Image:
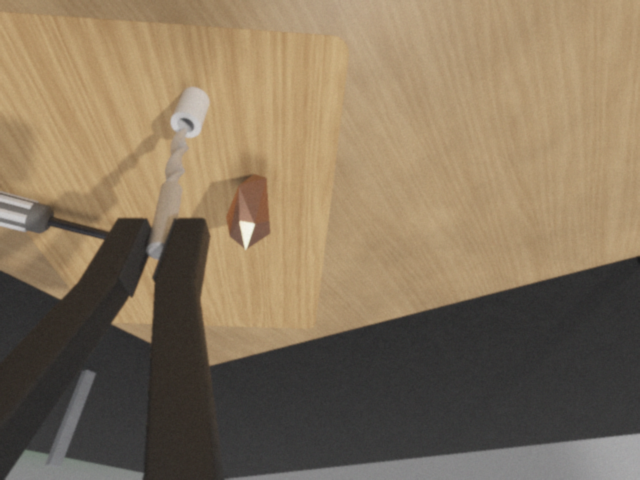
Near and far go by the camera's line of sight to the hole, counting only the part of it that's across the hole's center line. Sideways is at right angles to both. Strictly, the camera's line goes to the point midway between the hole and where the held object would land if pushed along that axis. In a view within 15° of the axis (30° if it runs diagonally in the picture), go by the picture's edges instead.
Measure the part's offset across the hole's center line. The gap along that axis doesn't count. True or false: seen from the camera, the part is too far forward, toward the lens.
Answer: False

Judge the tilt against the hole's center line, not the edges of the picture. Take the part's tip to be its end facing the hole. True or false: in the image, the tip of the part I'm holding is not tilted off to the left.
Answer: False

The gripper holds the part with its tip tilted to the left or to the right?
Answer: The tip is tilted to the left.

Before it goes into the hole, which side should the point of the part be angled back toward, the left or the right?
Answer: It should be angled back toward the right.

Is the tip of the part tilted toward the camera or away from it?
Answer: away
